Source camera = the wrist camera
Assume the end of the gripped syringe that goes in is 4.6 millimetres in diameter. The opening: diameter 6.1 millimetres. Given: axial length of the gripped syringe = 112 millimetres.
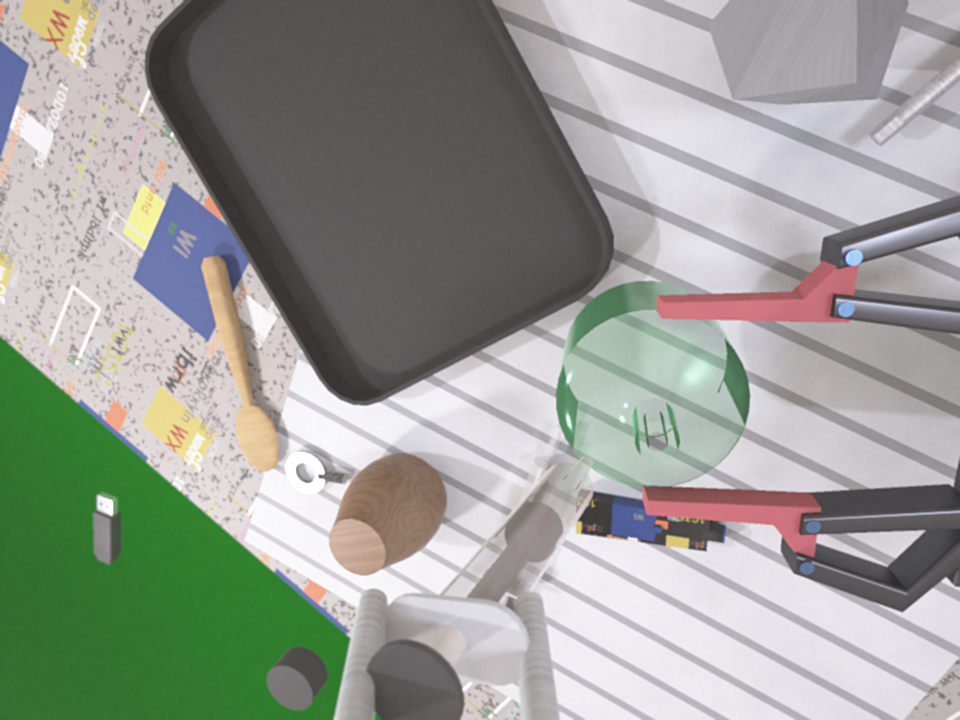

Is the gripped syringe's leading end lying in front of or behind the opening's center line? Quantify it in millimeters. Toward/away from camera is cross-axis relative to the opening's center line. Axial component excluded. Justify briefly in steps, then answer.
Leading end at (587, 461), opening at (657, 441)
Gap along the axis ≈ 0.6 mm
Pushed straight in, it lands at (587, 460)
Its miss has a component of 17.2 px away from the viewer
Scale that way ≈ 3.17 px/mm
Offset = 17.2 / 3.17 = 5.4 mm
Final answer: 5.4 mm behind

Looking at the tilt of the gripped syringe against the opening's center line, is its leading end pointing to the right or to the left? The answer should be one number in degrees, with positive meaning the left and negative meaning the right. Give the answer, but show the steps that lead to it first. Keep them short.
Leading end at (587, 461)
50 mm back along its center line: (535, 530)
If it were straight, that would be at (581, 554)
The difference has a component of 45.0 px to the left
At about 4.37 px/mm, that's 45.0 / 4.37 = 10.3 mm
Its tail end leans asin(10.3 / 50) = 12° that way, so its leading end points to the right
Final answer: -12

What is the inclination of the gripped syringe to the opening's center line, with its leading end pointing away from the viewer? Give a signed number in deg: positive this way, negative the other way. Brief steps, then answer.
Leading end at (587, 461)
50 mm back along its center line: (535, 530)
If it were straight, that would be at (581, 554)
The difference has a component of 21.5 px toward the viewer
At about 3.87 px/mm, that's 21.5 / 3.87 = 5.6 mm
Its tail end leans asin(5.6 / 50) = 6° that way, so its leading end points away from the viewer
Final answer: +6
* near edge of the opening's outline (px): (657, 432)
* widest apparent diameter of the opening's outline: 22 px
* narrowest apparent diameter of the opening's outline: 19 px
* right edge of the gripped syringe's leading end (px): (593, 461)
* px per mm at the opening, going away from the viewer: 3.2
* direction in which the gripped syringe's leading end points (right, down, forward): [0.37, -0.19, 0.91]
